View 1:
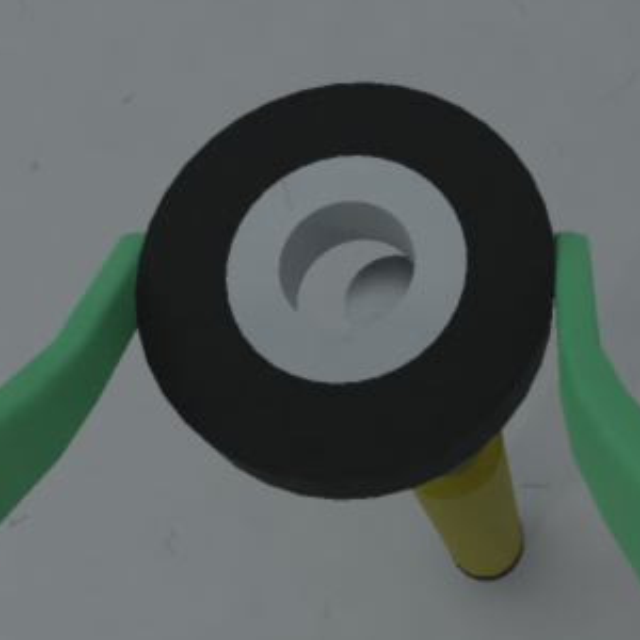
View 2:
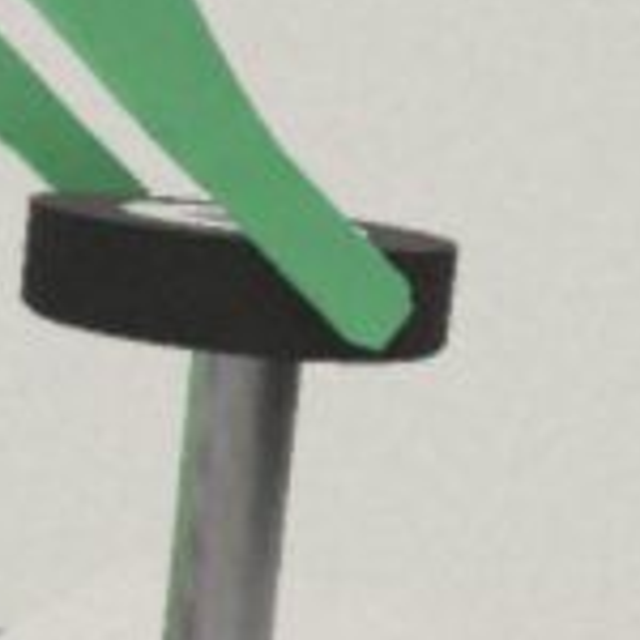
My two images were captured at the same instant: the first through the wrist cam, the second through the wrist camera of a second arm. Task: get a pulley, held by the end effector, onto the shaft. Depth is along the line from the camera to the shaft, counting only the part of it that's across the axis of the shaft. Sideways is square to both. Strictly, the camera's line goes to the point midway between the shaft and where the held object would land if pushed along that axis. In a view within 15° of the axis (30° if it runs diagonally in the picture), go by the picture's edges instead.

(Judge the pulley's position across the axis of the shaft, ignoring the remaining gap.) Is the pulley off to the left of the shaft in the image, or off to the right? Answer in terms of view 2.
It's off to the left.
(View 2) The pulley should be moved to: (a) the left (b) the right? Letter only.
b
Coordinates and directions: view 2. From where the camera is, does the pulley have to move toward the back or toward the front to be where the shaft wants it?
front
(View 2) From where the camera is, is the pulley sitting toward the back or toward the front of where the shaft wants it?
back
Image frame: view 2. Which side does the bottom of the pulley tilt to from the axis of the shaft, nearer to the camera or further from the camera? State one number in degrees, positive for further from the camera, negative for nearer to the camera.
2.0
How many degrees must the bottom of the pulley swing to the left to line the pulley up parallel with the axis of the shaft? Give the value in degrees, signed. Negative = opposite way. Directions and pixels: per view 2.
-0.4
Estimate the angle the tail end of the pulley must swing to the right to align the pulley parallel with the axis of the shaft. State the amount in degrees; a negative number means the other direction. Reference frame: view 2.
-0.4
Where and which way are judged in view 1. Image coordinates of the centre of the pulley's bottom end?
(360, 298)
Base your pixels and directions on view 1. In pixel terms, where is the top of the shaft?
(393, 302)
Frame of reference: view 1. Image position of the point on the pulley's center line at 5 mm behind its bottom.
(353, 280)
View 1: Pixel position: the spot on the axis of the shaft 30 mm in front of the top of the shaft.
(338, 159)
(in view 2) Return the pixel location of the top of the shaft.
(248, 342)
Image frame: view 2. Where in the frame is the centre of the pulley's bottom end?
(233, 328)
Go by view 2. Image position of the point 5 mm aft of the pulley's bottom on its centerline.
(239, 269)
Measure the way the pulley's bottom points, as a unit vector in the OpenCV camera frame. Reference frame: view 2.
[-0.11, 0.97, 0.19]
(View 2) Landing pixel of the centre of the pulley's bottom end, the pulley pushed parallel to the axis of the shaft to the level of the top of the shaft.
(232, 337)
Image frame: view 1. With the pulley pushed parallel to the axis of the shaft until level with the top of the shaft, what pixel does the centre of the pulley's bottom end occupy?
(361, 301)
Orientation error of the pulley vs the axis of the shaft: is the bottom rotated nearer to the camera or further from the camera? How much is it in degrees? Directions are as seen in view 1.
1.4° further
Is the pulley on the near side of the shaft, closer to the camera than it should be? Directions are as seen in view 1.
No
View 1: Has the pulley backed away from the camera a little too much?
Yes
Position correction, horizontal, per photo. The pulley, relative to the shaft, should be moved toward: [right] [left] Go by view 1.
Right
